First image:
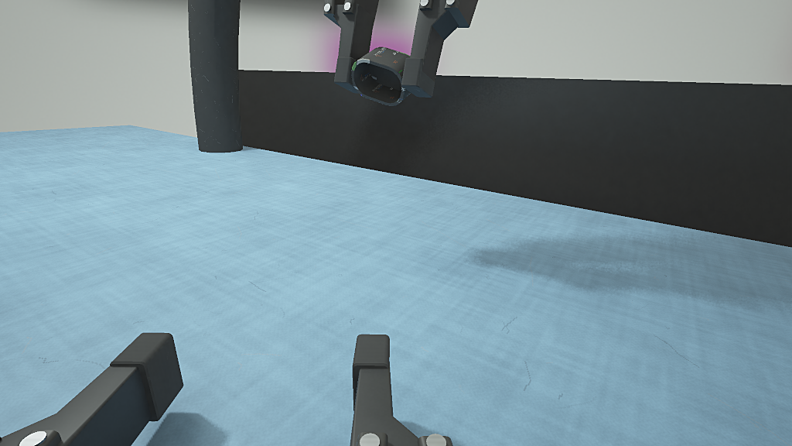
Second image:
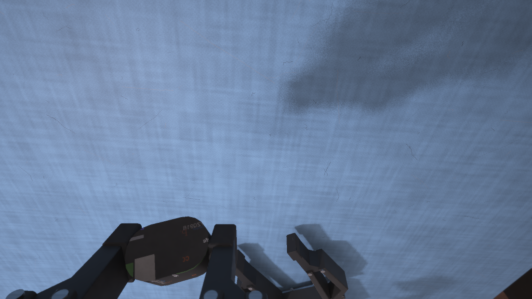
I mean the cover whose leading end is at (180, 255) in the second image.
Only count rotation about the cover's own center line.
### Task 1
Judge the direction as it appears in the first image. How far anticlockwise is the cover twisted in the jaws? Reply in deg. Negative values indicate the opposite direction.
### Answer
-15
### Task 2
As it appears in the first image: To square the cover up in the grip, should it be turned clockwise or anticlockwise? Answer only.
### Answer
anticlockwise
